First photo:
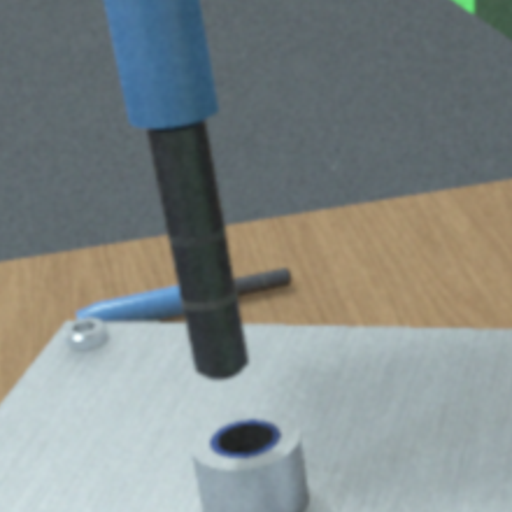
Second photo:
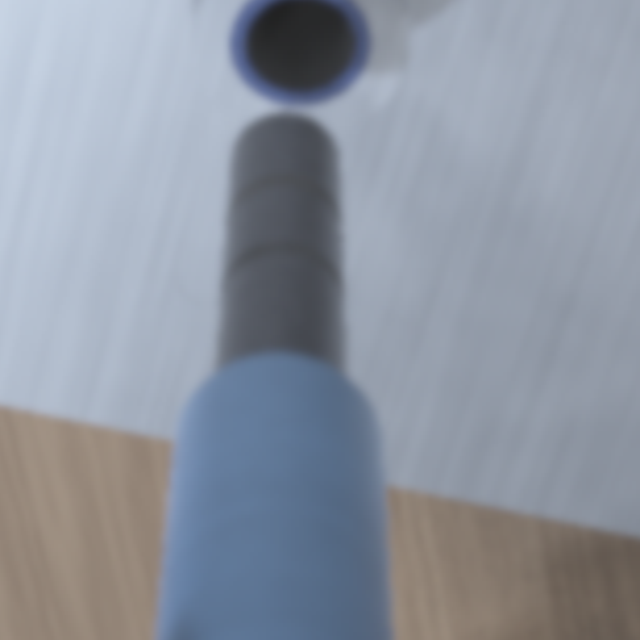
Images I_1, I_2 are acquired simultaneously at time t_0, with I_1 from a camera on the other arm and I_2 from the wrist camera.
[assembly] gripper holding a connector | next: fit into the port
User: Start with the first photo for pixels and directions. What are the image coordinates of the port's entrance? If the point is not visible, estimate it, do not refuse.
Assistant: (245, 438)

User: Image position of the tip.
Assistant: (223, 372)

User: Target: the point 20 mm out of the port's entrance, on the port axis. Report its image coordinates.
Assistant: (221, 290)

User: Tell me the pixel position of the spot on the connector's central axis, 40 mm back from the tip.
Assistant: (155, 18)

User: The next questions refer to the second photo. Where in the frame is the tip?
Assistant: (285, 155)

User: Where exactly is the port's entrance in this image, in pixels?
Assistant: (300, 43)

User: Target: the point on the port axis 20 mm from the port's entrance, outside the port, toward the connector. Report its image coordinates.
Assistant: (310, 223)

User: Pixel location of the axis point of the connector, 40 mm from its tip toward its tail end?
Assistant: (276, 580)

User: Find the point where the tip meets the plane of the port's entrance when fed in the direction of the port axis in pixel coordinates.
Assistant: (282, 67)

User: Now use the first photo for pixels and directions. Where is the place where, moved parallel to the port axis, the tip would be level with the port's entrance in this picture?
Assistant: (236, 446)

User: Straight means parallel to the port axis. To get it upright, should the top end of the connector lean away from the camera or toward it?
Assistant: toward

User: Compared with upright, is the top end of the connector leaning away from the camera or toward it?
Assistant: away

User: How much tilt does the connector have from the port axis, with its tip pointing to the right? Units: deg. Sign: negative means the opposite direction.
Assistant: 1

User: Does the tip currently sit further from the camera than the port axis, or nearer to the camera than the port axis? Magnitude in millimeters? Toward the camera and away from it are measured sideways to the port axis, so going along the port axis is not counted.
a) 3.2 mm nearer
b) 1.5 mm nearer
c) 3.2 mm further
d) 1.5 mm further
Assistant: b

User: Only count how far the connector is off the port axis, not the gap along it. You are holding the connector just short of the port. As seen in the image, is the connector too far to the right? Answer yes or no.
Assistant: No

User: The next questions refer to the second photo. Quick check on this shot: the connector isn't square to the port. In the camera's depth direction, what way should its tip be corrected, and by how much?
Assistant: Toward the camera, 5°

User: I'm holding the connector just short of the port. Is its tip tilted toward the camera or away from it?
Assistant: Away from the camera.

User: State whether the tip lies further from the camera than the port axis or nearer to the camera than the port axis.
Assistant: Further
